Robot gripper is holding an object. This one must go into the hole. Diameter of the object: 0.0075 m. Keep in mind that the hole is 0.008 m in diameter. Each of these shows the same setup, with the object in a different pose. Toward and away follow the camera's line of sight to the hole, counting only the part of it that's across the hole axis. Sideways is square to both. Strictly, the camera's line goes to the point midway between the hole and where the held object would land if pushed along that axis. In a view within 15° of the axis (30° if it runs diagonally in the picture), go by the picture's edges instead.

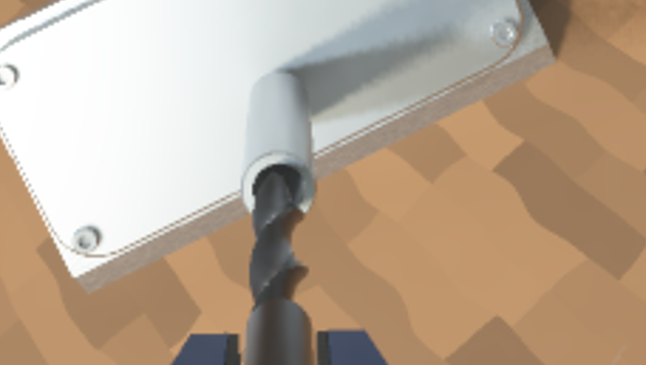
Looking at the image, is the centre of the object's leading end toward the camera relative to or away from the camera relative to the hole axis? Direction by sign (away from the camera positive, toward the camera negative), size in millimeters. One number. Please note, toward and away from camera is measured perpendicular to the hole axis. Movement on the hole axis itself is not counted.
0

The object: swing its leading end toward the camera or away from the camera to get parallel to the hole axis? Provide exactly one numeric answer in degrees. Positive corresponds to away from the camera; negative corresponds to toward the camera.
0

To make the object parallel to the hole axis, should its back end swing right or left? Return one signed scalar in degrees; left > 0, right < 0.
0
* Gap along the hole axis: 3 mm

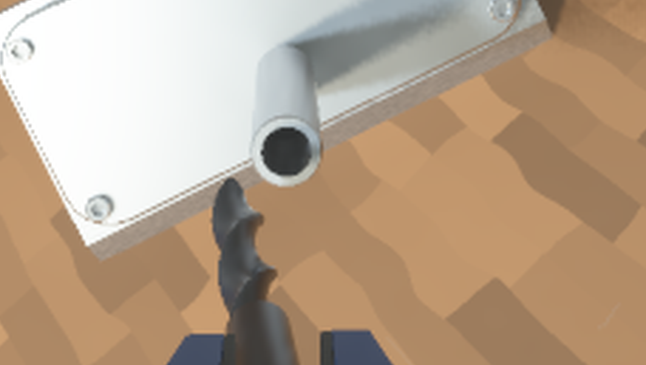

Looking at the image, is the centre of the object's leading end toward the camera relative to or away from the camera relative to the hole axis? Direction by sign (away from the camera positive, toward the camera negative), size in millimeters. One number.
4

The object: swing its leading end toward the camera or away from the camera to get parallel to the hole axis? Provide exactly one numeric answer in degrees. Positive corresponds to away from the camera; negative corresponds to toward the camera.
-1

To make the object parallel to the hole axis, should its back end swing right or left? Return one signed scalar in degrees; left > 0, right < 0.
6
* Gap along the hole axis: 11 mm

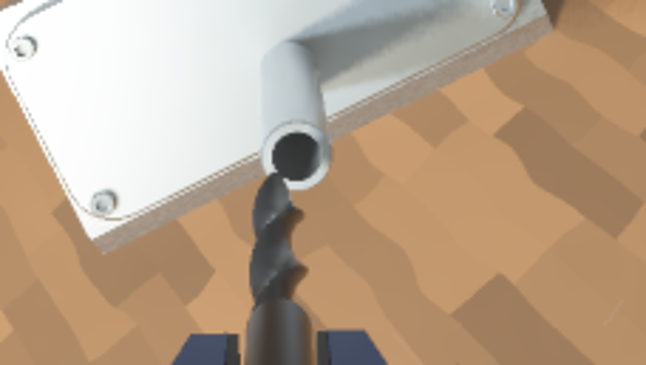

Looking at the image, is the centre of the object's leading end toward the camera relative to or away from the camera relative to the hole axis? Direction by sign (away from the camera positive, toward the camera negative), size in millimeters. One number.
1

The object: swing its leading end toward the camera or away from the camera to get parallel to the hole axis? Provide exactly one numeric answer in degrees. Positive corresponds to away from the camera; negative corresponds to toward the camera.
-2

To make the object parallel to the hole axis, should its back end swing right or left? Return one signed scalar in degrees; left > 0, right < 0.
-1
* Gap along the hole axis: 12 mm

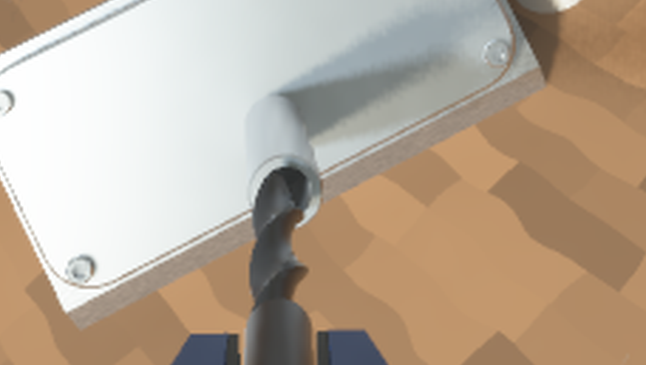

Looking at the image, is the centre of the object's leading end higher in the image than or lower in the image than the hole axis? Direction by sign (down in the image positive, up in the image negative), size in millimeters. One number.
-1

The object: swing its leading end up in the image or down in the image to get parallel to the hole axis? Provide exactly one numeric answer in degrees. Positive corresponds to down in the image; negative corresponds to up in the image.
5

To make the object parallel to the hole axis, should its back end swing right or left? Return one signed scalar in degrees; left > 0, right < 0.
-2
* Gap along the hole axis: 4 mm

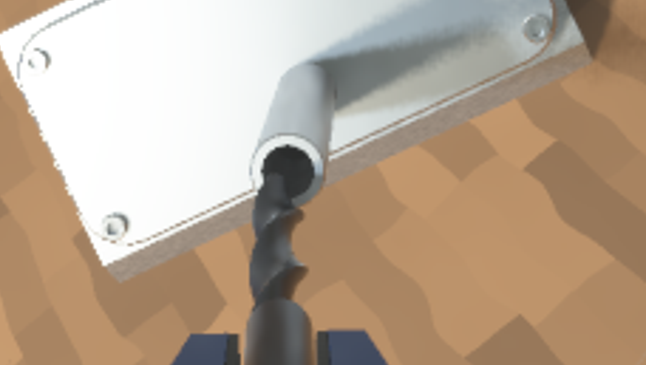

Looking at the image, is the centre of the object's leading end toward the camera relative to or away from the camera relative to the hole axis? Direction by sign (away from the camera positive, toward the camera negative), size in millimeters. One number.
3

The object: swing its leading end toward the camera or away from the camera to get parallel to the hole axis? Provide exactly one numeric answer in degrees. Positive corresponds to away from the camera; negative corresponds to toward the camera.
0

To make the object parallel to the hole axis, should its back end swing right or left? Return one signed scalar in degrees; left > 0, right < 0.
5
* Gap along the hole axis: 2 mm

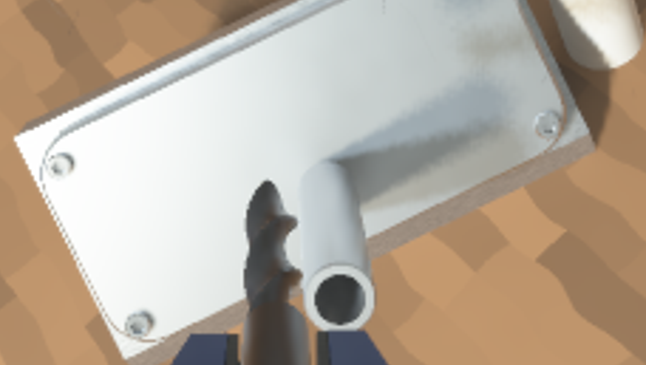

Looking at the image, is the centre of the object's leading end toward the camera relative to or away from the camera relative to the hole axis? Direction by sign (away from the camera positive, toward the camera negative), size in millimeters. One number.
-18

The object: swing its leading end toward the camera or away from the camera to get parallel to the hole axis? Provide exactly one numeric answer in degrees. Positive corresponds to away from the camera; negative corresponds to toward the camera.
-1

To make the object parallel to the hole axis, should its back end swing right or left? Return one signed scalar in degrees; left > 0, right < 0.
1
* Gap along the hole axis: 8 mm

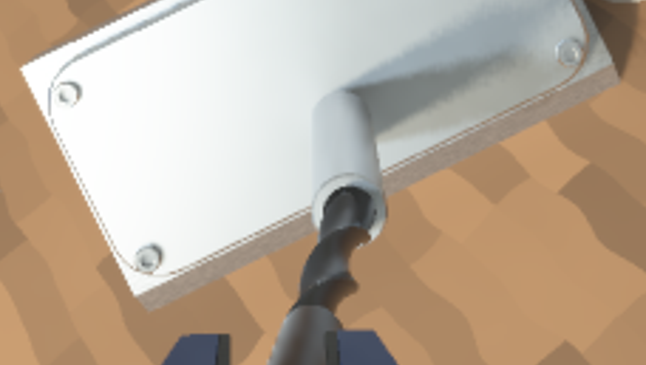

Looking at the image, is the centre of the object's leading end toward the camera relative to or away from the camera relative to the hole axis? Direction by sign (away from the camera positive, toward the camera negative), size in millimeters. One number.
0

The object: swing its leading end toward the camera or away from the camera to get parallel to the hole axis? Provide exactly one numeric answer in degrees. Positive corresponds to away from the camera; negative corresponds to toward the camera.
-3

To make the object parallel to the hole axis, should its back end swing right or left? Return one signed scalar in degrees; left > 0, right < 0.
-7
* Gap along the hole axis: 2 mm

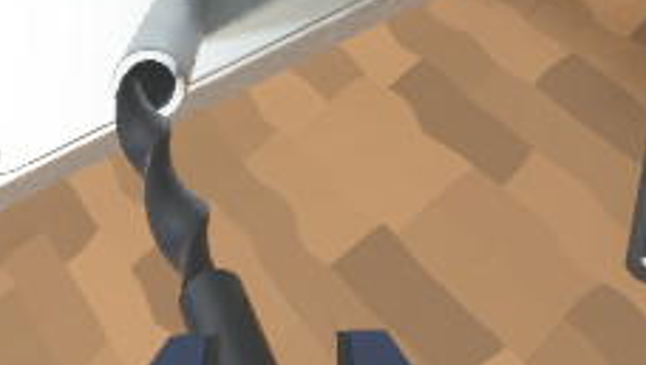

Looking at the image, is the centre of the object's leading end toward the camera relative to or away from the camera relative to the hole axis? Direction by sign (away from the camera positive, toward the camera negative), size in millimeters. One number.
-1

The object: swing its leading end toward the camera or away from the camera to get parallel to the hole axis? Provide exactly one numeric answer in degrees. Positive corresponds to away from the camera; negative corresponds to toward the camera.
9

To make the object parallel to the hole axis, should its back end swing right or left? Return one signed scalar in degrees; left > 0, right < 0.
24
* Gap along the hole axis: 10 mm
